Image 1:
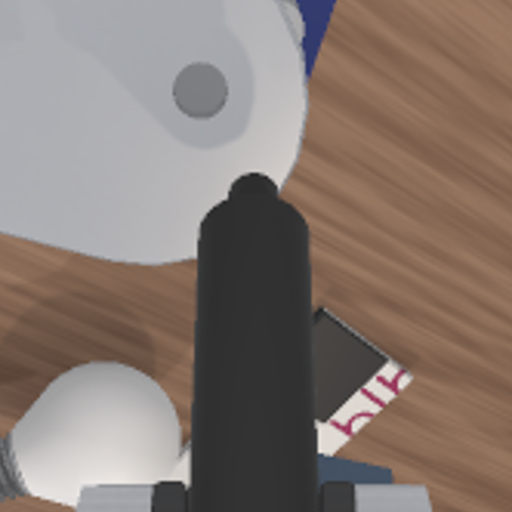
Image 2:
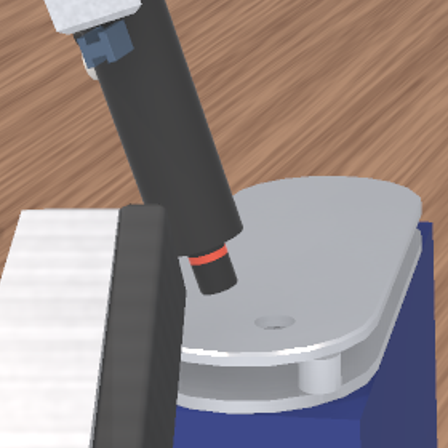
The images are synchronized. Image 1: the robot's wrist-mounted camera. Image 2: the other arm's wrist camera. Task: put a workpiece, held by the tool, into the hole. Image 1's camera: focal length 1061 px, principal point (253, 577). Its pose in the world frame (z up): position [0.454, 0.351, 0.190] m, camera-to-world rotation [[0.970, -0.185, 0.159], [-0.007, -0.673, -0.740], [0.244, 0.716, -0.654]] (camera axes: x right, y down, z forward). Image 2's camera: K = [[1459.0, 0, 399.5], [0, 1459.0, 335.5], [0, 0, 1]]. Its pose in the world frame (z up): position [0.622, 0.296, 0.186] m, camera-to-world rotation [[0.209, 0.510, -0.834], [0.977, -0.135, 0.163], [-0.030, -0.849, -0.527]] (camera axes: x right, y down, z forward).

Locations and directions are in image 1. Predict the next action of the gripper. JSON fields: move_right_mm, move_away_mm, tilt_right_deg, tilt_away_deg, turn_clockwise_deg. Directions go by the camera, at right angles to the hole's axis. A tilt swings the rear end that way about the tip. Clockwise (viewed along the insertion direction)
{"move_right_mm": -3.5, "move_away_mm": -7.0, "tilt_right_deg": 6, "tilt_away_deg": -15, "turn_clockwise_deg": 0}
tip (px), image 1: (253, 192)
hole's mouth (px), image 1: (200, 91)
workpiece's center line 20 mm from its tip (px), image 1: (253, 364)
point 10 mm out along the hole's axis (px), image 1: (205, 136)
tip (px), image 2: (219, 287)
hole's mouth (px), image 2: (274, 321)
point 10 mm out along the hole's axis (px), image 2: (271, 241)
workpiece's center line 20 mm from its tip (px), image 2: (160, 121)
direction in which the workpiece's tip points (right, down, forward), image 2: [0.28, 0.90, 0.33]
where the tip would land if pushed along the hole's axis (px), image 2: (222, 338)
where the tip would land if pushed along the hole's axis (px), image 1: (248, 162)
